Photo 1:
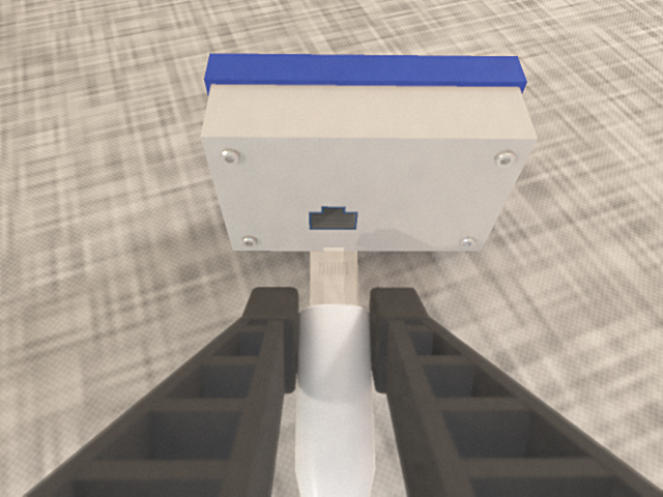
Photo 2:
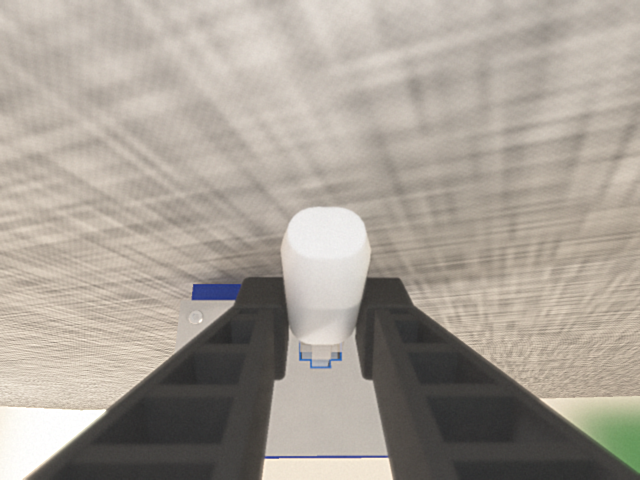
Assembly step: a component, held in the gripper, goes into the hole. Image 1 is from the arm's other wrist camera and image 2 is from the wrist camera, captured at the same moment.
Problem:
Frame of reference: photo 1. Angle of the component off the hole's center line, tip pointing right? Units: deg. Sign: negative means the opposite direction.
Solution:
0
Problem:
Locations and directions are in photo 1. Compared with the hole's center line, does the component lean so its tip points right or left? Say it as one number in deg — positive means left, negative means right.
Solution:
0
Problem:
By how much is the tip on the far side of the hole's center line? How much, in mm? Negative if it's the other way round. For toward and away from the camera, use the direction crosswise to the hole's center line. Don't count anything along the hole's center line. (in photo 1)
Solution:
-0.1
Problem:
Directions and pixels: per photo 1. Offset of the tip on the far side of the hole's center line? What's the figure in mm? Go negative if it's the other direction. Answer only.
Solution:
-0.1
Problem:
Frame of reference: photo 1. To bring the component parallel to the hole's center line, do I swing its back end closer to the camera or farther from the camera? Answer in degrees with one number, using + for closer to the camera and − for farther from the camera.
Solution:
9
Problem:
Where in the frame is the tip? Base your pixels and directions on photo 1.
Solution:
[333, 255]
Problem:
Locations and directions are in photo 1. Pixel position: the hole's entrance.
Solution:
[333, 220]
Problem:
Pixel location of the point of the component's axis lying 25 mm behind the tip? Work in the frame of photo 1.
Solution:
[334, 353]
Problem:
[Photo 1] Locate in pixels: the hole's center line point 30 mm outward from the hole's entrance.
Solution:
[334, 324]
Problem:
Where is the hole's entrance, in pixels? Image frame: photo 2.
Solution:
[320, 347]
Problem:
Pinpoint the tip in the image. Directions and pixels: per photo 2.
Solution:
[321, 340]
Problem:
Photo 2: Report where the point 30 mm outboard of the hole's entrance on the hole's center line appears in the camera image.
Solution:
[322, 325]
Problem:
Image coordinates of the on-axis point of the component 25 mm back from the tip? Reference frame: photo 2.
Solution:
[323, 303]
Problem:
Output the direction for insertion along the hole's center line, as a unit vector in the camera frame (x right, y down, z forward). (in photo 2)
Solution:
[-0.02, 0.39, 0.92]
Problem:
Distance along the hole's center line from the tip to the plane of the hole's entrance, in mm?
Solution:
11.0 mm
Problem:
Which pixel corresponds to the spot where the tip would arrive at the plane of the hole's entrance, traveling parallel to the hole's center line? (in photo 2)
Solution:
[320, 347]
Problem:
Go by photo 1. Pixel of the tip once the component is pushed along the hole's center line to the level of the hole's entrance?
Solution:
[333, 220]
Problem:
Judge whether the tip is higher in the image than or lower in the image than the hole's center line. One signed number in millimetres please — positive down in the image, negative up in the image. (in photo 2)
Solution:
0.1
